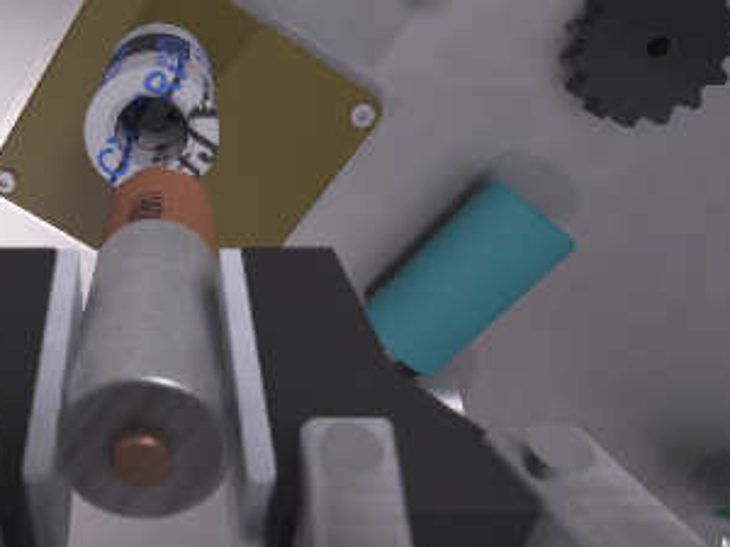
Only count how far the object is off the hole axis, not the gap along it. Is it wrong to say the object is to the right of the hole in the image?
No
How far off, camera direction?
4 mm too close to the camera.
